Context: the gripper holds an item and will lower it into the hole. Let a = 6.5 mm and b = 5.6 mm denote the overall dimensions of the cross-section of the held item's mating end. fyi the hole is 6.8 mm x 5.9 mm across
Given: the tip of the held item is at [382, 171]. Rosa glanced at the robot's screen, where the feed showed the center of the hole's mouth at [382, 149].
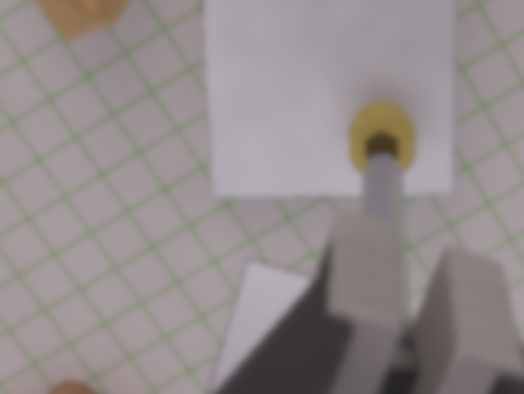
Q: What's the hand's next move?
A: Turn the item 21° counterclockwise, as seen from its tail end. Then guide it straight in.
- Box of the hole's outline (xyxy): [364, 130, 399, 167]
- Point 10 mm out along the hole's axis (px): [382, 167]
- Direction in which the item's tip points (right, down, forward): [0.00, -0.35, 0.94]
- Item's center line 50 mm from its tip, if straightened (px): [384, 292]
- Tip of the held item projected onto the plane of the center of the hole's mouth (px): [381, 149]
